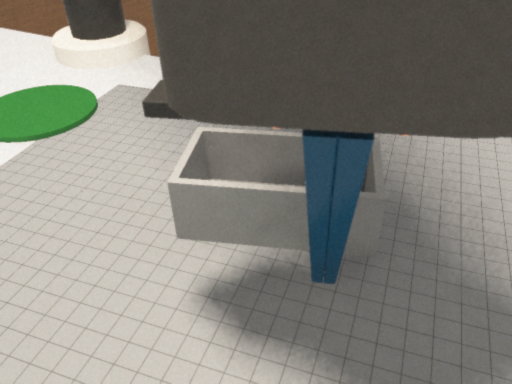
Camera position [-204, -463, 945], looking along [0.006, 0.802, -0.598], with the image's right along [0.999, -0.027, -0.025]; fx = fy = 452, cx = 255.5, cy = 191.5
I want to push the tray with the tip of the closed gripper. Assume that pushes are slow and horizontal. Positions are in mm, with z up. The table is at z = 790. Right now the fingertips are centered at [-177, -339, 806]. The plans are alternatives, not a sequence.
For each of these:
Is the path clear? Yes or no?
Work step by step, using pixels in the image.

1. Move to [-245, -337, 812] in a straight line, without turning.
Path of the gripper's tip: [323, 279] to [152, 274]
Height above the table: 16 mm to 22 mm
Nothing is in the way.
Answer: Yes

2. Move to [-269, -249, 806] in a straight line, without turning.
Path of the gripper's tip: [323, 279] to [136, 166]
Height above the table: 16 mm to 16 mm
After 50 mm, a finger hits the tray at [236, 187].
Answer: No
